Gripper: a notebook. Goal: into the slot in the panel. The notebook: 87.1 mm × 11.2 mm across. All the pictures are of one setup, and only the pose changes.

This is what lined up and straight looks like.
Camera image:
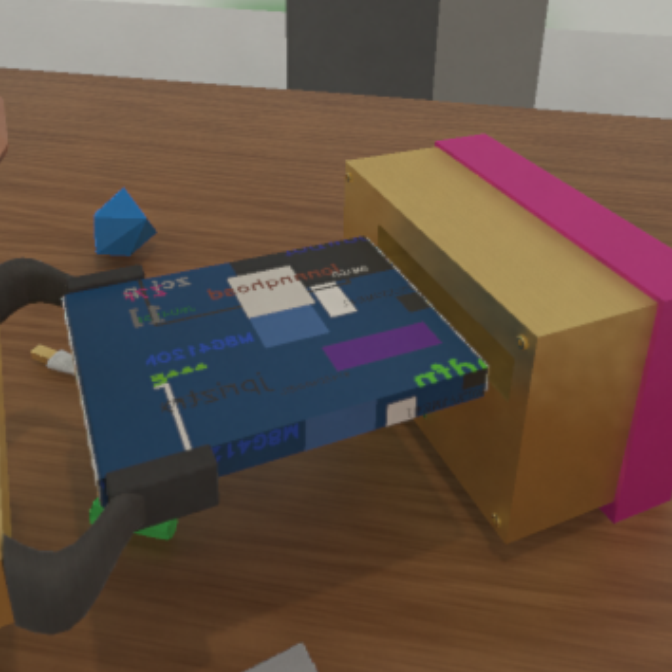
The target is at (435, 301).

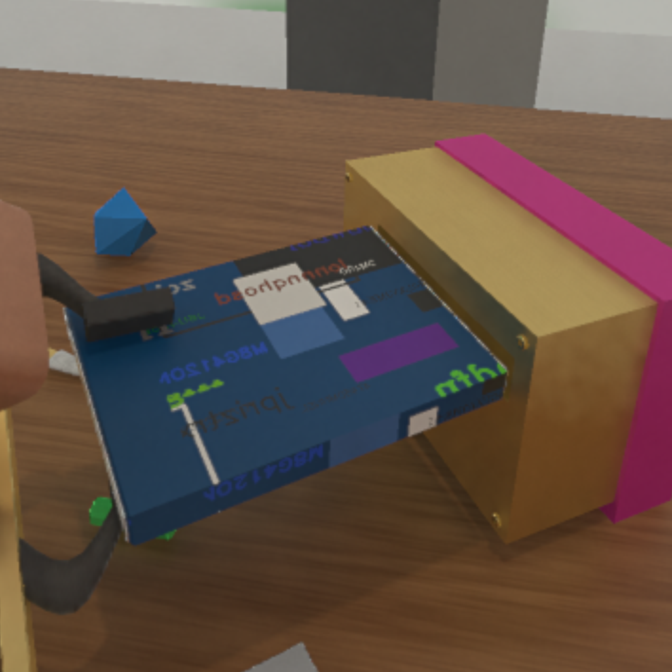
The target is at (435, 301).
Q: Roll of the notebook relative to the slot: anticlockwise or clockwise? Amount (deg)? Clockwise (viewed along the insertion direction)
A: Clockwise, 4.8 degrees
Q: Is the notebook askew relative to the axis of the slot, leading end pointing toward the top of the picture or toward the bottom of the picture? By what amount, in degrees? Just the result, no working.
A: Up, 3.6 degrees
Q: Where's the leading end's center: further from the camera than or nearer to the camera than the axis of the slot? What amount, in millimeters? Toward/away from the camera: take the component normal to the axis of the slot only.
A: Nearer, 5.0 mm
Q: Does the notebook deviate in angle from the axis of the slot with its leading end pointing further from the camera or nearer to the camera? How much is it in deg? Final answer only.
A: Further, 1.1 degrees
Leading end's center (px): (430, 300)
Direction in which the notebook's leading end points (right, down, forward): [0.89, -0.20, 0.41]
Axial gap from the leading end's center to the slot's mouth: 4.2 mm

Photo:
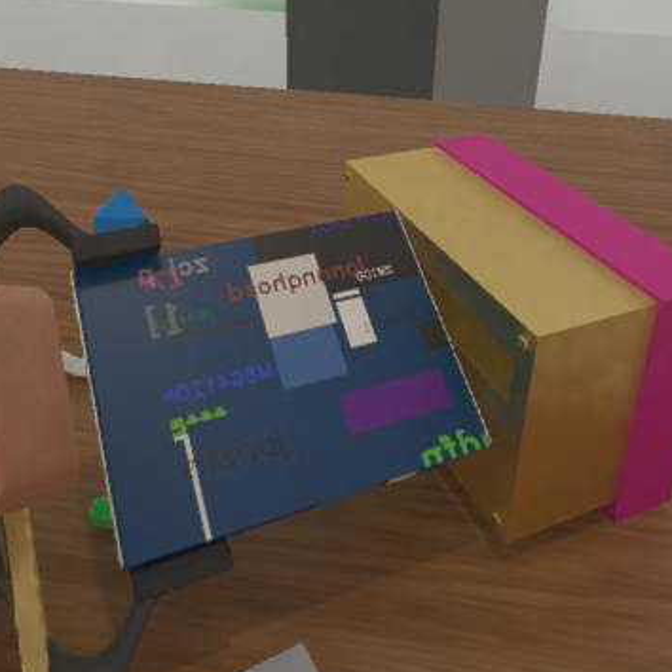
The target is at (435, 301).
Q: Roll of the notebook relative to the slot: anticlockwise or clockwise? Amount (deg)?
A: Clockwise, 34.5 degrees
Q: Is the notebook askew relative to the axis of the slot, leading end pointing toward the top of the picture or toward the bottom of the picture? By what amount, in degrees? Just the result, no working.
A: 0.0 degrees
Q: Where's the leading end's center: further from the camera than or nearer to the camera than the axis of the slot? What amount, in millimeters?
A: Nearer, 2.5 mm
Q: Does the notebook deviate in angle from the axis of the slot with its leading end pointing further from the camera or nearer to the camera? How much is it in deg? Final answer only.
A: 0.0 degrees
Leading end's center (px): (436, 324)
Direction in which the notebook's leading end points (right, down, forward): [0.91, -0.14, 0.38]
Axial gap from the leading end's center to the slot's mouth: 3.0 mm

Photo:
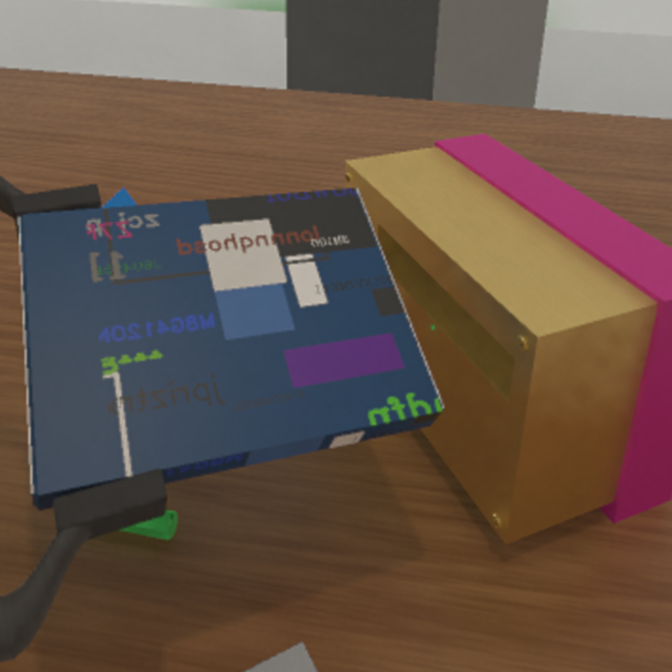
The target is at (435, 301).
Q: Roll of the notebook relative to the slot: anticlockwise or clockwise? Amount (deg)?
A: Clockwise, 26.0 degrees
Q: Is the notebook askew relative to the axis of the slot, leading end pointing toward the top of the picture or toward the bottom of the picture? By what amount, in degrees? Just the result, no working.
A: Down, 4.6 degrees
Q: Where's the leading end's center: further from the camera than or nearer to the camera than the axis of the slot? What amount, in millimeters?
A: Nearer, 8.1 mm
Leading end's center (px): (393, 296)
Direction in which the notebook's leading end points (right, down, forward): [0.93, -0.06, 0.37]
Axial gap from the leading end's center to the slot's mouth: 19.1 mm

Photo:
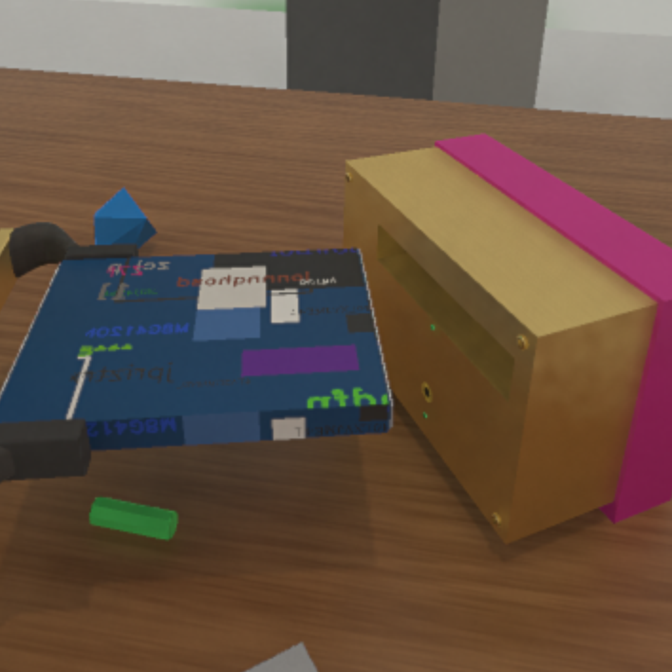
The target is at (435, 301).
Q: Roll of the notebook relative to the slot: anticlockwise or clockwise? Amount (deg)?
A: Clockwise, 0.8 degrees
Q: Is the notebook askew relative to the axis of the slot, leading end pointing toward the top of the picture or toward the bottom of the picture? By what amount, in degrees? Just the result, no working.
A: Down, 10.6 degrees
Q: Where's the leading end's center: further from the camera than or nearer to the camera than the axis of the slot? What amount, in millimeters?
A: Further, 1.7 mm
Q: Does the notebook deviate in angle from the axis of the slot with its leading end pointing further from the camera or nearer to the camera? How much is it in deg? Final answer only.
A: Nearer, 15.8 degrees
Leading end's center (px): (373, 327)
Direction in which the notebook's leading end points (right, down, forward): [1.00, -0.03, 0.08]
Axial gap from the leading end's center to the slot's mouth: 24.6 mm

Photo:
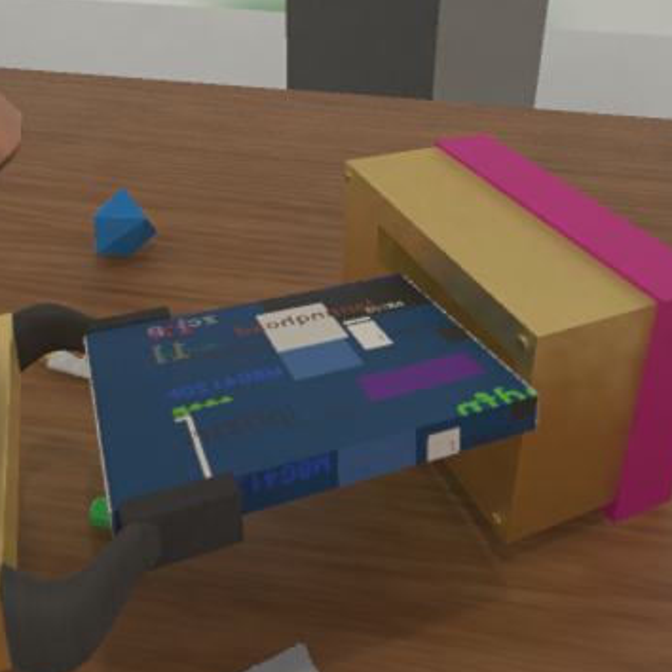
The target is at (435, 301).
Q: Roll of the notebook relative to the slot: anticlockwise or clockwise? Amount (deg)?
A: Anticlockwise, 7.7 degrees
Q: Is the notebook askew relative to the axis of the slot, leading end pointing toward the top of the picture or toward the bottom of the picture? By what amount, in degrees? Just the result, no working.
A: Down, 1.5 degrees
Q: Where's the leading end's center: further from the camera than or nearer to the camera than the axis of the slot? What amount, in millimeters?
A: Nearer, 18.0 mm
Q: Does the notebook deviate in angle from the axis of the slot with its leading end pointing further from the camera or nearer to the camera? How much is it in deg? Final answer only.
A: Nearer, 1.8 degrees
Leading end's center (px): (461, 339)
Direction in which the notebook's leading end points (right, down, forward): [0.93, -0.12, 0.35]
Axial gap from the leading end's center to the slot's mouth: 3.5 mm

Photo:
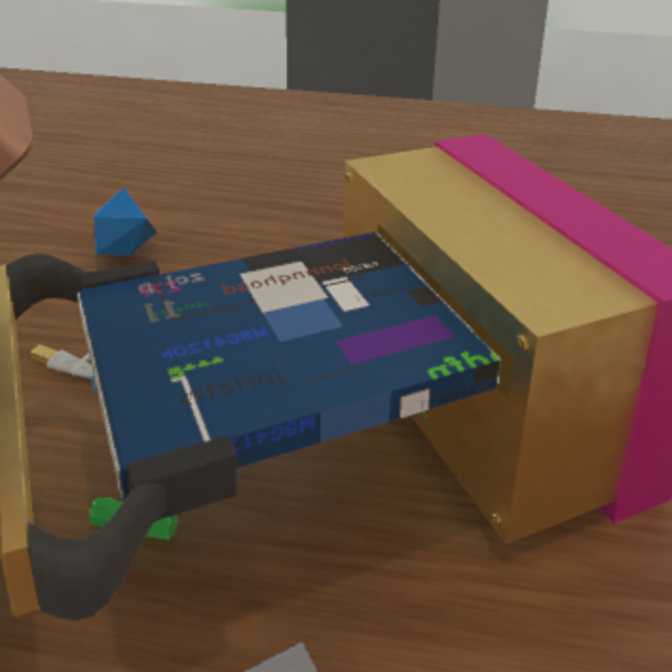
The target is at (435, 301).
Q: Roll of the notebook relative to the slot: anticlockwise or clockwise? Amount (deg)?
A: 0.0 degrees
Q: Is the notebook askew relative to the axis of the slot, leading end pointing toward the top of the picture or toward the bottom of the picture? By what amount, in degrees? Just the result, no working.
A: Up, 0.2 degrees
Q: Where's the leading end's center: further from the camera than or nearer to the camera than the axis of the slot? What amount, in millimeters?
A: Further, 1.1 mm
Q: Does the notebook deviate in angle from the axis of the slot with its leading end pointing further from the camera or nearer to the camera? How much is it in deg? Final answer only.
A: Nearer, 0.1 degrees
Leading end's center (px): (430, 299)
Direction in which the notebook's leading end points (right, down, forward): [0.91, -0.14, 0.38]
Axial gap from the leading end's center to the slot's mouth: 0.8 mm

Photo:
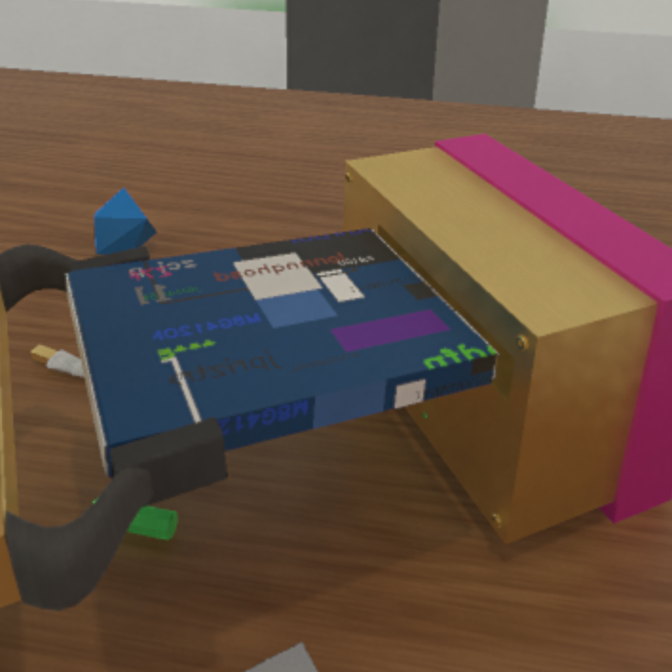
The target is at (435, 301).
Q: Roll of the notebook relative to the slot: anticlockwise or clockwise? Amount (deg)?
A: Anticlockwise, 0.9 degrees
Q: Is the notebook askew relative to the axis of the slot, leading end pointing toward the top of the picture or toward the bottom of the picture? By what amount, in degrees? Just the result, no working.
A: Down, 2.2 degrees
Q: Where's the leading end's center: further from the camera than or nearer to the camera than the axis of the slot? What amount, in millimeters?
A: Nearer, 2.4 mm
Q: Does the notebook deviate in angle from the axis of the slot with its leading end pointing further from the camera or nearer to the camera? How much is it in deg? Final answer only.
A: Further, 2.0 degrees
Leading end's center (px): (426, 295)
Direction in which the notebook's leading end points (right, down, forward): [0.91, -0.09, 0.40]
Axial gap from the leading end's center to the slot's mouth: 4.1 mm
